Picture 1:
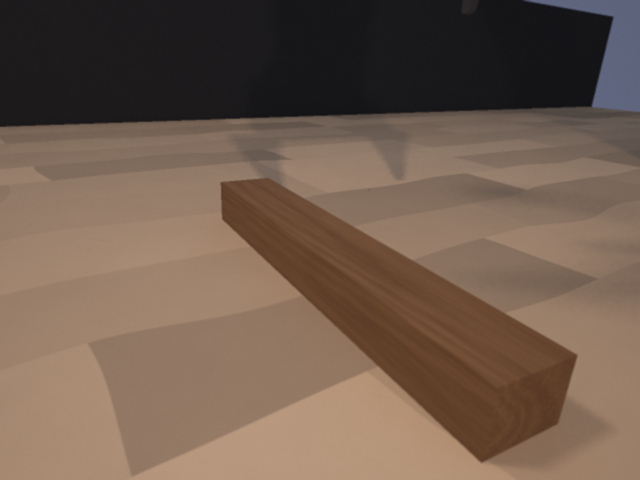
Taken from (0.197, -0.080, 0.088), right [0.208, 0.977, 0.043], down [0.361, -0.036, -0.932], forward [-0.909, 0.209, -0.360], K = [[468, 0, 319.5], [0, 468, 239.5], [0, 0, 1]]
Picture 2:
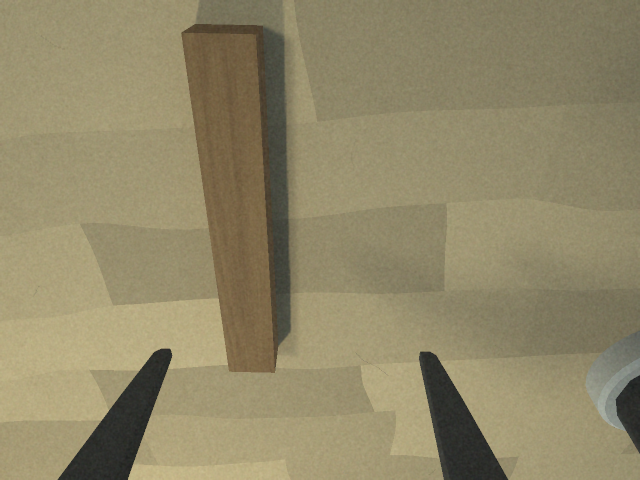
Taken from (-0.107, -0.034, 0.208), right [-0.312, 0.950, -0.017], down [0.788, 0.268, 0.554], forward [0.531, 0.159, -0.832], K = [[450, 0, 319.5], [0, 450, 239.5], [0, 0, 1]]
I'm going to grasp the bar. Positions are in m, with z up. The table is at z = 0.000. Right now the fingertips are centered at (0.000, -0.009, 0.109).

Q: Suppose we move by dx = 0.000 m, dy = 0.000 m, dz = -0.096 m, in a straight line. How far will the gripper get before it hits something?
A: About 0.088 m

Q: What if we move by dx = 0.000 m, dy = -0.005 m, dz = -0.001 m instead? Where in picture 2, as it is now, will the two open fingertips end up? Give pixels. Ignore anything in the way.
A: (157, 346) and (404, 349)

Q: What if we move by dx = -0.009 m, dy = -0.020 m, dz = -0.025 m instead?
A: (137, 267) and (364, 269)

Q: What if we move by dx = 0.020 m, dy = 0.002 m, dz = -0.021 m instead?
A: (187, 344) and (393, 347)
